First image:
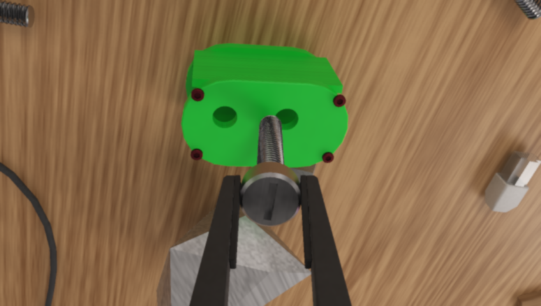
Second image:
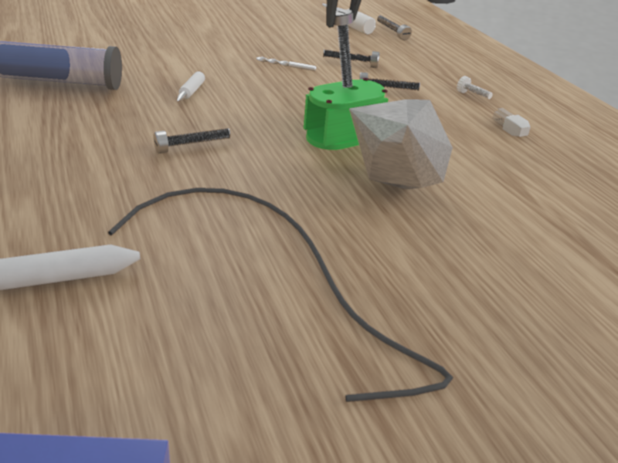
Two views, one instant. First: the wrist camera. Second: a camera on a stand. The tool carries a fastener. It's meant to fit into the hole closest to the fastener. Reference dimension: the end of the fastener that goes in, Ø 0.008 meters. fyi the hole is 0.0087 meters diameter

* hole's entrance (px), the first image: (286, 119)
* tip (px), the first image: (270, 125)
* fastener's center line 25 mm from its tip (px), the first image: (270, 154)
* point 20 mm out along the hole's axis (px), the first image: (295, 149)
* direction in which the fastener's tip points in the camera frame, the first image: [0.00, -0.41, 0.91]
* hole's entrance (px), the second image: (352, 87)
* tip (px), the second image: (347, 86)
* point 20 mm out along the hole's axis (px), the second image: (355, 61)
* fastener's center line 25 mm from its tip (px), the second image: (344, 52)
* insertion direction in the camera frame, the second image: [-0.07, 0.82, 0.57]
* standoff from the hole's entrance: 2.4 mm
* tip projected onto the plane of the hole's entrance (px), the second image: (347, 89)
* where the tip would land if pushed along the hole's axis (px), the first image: (269, 121)
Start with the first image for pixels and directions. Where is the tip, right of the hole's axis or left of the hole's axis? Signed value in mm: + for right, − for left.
-5.9
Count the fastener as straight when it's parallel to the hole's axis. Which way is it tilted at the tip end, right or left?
right
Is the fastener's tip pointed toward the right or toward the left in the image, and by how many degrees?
Toward the right, 4°
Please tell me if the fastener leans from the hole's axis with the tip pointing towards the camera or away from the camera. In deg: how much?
10 deg away
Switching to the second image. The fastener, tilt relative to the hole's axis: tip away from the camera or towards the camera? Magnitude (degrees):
2 deg towards
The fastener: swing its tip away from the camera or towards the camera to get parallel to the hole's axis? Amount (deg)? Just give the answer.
2 deg away
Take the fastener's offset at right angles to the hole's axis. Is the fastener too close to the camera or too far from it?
Too close
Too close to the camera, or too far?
Too close.
